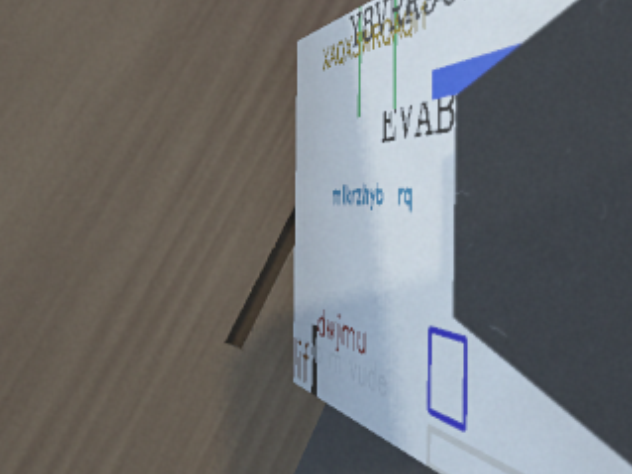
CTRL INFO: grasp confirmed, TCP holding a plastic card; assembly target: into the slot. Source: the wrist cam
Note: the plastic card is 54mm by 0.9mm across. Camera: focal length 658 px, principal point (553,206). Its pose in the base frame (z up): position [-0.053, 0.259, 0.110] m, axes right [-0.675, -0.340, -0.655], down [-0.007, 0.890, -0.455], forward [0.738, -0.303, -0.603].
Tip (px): (297,211)

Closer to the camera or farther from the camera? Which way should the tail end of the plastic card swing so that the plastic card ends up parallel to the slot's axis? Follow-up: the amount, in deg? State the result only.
Farther, 3 degrees
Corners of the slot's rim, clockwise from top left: (380,41), (392,51), (242,348), (225,342)
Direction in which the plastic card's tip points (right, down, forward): [-0.64, -0.01, 0.77]

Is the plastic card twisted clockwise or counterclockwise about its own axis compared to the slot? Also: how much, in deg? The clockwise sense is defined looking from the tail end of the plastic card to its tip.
Counterclockwise, 26 degrees

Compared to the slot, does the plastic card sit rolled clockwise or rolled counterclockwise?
Counterclockwise

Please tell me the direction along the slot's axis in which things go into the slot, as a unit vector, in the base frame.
[1.00, 0.00, 0.00]

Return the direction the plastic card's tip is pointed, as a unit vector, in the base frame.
[1.00, -0.02, -0.04]

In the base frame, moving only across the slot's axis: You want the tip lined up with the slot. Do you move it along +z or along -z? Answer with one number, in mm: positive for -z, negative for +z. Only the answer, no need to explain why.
+1.3
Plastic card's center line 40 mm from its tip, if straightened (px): (433,215)

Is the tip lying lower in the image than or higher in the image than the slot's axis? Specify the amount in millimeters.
Lower, 4.4 mm
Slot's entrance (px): (316,184)
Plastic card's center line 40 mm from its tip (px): (418,215)

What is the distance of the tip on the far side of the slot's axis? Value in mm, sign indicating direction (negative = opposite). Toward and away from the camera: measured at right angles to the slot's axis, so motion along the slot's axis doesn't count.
-3.8

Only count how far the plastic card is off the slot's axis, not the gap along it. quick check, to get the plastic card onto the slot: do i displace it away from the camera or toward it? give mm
away from the camera, 3.8 mm
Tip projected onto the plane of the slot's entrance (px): (293,211)
